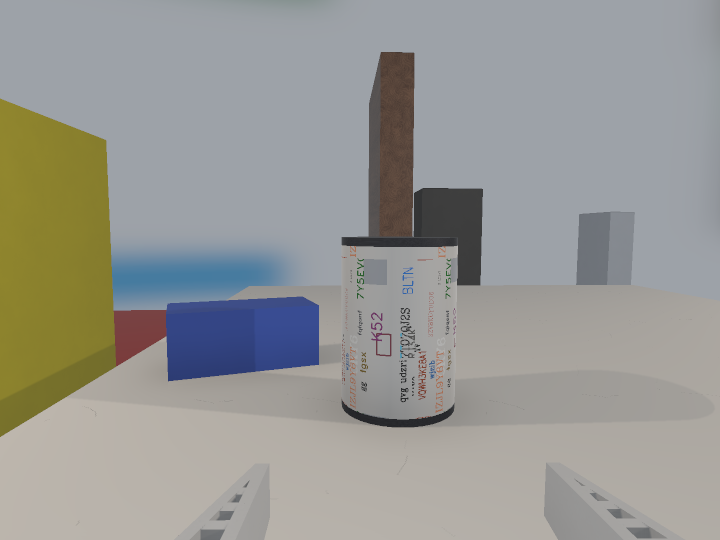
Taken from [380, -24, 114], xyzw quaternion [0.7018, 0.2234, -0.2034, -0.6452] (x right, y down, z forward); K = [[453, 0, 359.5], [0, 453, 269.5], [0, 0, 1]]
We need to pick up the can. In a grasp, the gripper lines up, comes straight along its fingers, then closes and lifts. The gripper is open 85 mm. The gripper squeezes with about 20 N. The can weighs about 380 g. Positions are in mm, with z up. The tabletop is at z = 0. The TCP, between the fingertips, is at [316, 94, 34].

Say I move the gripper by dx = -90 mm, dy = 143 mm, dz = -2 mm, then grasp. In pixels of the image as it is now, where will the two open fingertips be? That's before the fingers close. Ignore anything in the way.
[331, 351] and [456, 351]

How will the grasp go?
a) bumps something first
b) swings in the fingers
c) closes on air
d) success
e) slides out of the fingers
d
